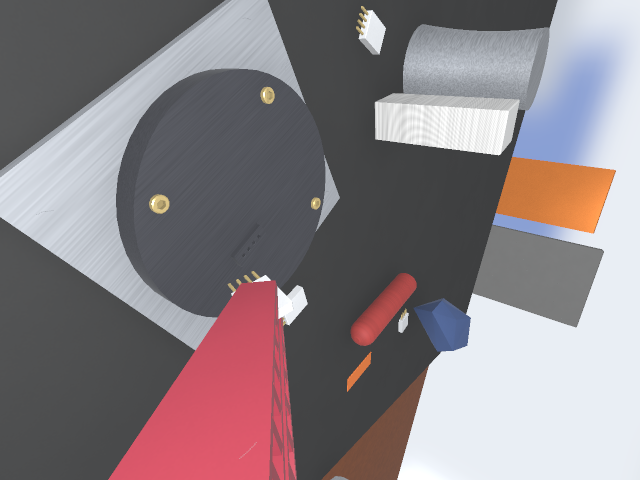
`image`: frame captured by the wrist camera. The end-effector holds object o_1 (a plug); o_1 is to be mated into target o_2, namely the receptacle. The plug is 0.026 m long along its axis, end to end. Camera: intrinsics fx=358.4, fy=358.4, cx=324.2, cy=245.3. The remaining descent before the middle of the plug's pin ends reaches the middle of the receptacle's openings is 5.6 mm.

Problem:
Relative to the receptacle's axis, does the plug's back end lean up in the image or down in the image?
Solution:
down
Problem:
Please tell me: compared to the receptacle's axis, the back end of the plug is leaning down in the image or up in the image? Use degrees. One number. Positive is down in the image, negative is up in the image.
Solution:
15
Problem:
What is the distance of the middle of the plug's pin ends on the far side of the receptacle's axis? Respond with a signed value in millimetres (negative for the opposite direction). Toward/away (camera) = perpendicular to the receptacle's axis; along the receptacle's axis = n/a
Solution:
-3.8
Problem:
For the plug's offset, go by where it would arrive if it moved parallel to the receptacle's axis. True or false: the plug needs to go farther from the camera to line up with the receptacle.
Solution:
True
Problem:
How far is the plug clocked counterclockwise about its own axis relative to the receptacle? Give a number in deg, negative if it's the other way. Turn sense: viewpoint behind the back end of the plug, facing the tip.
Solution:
-18
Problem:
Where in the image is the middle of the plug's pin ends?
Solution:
(241, 278)
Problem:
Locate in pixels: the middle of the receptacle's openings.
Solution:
(251, 245)
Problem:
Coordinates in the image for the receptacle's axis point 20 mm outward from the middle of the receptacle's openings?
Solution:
(287, 259)
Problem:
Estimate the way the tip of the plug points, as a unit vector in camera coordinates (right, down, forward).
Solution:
[-0.61, -0.45, 0.65]
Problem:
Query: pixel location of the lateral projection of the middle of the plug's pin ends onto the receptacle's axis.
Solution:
(261, 249)
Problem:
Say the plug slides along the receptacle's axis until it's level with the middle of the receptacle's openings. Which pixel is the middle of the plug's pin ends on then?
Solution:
(231, 273)
